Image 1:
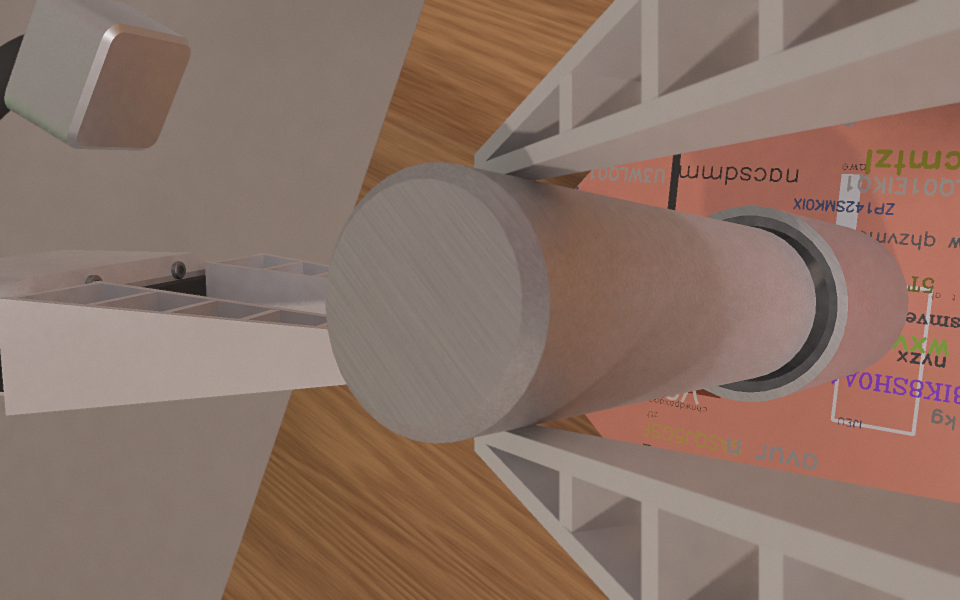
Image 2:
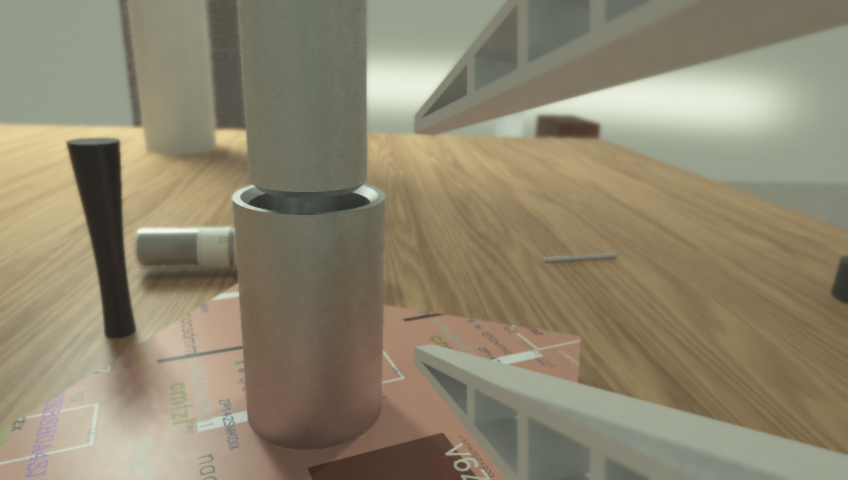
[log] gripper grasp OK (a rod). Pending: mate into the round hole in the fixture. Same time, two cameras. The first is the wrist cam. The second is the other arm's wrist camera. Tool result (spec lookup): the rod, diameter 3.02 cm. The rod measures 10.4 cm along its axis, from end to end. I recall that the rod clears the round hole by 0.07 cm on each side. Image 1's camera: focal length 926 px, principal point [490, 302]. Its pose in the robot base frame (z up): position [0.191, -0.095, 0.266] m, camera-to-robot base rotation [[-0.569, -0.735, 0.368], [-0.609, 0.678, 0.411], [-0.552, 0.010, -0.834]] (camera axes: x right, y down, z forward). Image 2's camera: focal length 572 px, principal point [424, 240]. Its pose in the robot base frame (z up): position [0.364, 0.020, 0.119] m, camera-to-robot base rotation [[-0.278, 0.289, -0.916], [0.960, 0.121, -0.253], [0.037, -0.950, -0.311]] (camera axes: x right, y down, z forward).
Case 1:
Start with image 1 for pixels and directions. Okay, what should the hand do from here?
It's lined up and straight, so push it straight in.
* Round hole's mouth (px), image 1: [745, 304]
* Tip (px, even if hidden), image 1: [740, 302]
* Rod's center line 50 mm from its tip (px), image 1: [634, 302]
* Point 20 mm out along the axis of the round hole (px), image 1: [710, 305]
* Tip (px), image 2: [309, 185]
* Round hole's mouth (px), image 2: [310, 194]
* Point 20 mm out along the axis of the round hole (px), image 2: [308, 117]
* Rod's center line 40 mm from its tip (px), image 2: [304, 23]
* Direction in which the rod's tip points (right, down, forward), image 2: [-0.03, 0.95, 0.32]
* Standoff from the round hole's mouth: 2.5 mm
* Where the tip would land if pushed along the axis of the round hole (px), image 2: [309, 194]
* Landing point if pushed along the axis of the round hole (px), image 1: [744, 302]

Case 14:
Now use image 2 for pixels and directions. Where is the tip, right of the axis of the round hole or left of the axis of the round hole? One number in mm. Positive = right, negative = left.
-0.2

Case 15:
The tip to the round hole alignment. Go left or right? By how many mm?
Right, 0.2 mm
